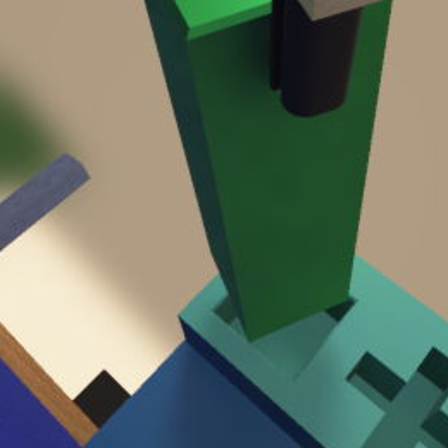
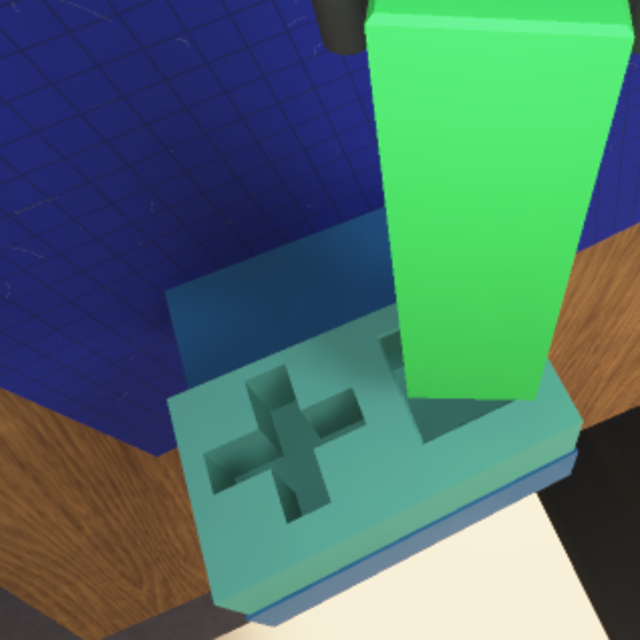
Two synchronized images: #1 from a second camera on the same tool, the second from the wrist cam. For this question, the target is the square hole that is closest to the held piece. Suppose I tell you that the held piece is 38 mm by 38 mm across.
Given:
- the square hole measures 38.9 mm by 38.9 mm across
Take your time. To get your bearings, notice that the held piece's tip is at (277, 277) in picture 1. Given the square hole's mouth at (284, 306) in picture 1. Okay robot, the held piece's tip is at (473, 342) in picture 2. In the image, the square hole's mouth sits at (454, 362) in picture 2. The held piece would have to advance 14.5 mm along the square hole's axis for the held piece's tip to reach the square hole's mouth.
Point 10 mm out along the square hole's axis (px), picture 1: (285, 296)
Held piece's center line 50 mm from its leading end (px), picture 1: (271, 203)
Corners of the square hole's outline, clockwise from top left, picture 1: (278, 242), (355, 301), (291, 379), (212, 311)
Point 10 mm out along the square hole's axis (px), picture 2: (453, 350)
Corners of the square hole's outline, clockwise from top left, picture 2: (379, 337), (482, 293), (533, 388), (423, 441)
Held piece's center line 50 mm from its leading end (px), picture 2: (479, 256)
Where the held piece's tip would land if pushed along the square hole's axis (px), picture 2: (474, 360)
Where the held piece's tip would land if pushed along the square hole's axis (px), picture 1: (276, 292)
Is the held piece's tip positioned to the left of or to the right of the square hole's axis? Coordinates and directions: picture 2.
Right
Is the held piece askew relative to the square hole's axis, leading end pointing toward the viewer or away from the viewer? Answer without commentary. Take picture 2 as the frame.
Toward
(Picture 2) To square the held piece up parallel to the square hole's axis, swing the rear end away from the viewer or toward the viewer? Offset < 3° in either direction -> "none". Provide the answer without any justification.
none
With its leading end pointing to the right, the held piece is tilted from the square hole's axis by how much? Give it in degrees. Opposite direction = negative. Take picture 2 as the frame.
-4
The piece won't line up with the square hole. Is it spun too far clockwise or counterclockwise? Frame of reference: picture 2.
It's spun 26° too far clockwise.
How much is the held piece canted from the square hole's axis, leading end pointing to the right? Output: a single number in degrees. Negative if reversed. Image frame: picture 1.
4
